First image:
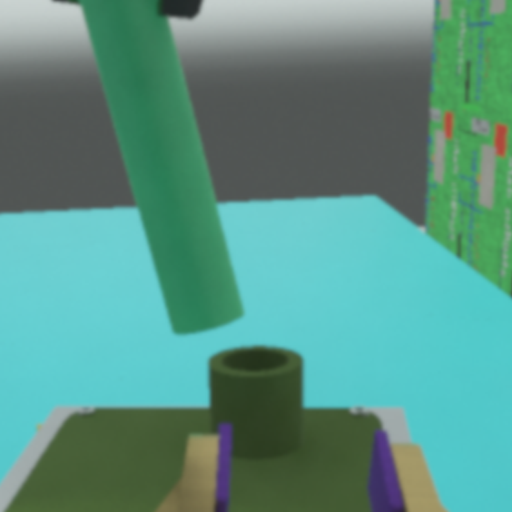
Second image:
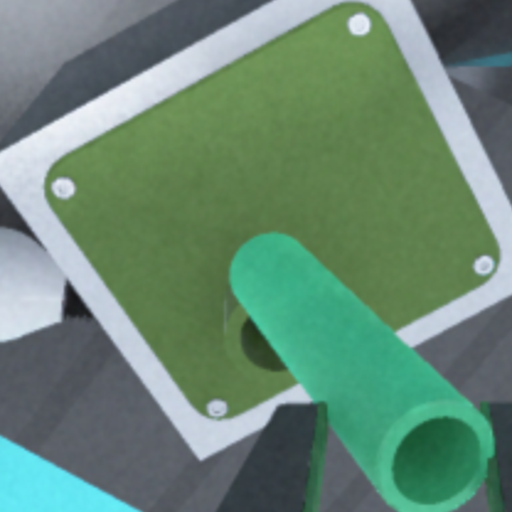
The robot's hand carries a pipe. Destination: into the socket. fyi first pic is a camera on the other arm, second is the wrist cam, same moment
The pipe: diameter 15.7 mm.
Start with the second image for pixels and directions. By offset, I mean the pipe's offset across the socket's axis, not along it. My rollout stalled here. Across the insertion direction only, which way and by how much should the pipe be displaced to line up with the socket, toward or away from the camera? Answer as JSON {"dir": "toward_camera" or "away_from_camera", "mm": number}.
{"dir": "away_from_camera", "mm": 20.5}
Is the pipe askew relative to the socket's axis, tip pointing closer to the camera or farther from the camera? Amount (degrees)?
Farther, 3°
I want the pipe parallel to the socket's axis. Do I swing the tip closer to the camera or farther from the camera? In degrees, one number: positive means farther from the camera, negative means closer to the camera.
-3
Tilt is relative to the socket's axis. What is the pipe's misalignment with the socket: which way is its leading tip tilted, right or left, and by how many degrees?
Left, 13 degrees
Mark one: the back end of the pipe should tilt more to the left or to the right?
left
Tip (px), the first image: (208, 322)
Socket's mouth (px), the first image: (255, 360)
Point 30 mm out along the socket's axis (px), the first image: (252, 232)
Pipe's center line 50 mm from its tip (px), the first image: (143, 80)
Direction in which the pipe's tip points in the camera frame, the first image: [0.26, 0.93, 0.27]
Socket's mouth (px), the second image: (278, 337)
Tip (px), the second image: (270, 273)
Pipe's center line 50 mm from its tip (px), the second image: (355, 369)
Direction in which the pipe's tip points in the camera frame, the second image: [-0.36, -0.30, 0.88]
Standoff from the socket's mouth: 14.8 mm
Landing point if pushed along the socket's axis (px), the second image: (268, 246)
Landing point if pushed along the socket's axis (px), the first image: (211, 388)
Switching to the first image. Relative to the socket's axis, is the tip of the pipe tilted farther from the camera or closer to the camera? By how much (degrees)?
Closer, 4°
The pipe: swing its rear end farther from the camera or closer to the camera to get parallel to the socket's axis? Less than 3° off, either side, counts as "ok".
Closer
